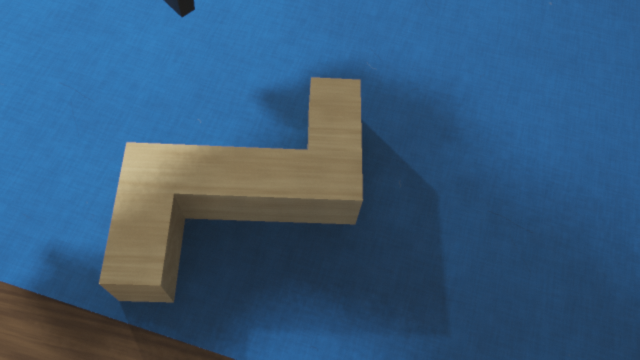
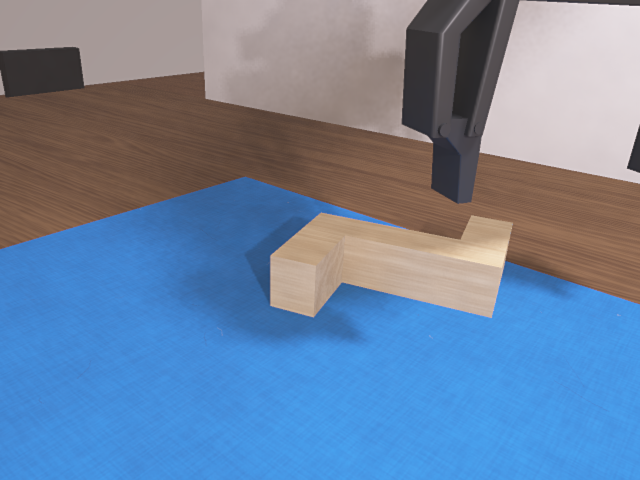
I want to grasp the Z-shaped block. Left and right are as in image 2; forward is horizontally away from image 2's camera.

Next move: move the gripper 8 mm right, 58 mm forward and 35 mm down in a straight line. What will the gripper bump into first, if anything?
Nothing
